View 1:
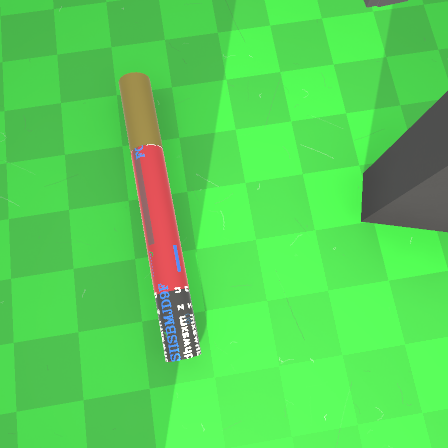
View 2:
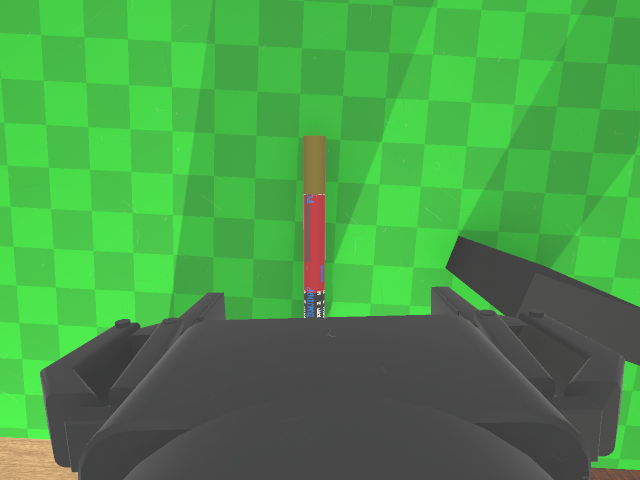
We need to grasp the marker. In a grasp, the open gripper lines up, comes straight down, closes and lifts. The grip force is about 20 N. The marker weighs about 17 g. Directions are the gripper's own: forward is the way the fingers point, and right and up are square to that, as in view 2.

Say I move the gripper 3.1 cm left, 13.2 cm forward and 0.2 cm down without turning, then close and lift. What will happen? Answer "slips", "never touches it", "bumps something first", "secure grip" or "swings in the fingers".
secure grip

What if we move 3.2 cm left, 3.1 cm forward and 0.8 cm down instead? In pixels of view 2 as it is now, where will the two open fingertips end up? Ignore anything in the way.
(176, 304) and (348, 299)

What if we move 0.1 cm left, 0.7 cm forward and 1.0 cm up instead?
(224, 282) and (423, 276)

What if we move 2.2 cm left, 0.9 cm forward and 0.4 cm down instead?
(180, 310) and (373, 305)

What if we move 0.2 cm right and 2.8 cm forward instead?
(243, 289) and (420, 284)

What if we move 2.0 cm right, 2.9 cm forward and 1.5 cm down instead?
(281, 316) and (455, 311)

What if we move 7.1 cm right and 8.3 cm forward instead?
(372, 260) and (512, 256)

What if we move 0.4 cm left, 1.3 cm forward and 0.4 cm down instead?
(224, 307) and (414, 303)

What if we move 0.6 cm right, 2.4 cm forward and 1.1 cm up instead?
(248, 268) and (431, 263)
